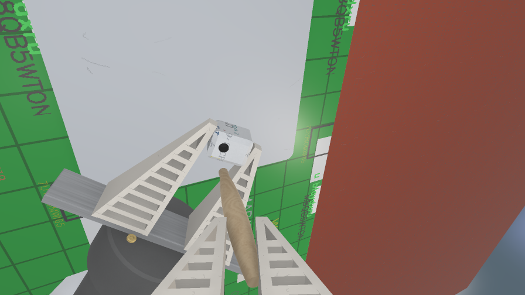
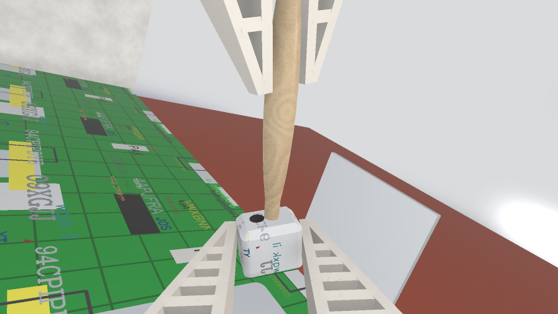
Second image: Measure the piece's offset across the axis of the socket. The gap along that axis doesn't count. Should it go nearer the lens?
No
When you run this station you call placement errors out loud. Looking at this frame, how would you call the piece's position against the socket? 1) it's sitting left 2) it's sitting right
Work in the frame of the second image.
2
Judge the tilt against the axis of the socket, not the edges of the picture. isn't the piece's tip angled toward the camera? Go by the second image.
yes
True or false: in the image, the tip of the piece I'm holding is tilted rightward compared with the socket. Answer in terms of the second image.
False
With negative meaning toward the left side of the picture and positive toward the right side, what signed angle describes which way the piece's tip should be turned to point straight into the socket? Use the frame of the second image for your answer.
+6.6°
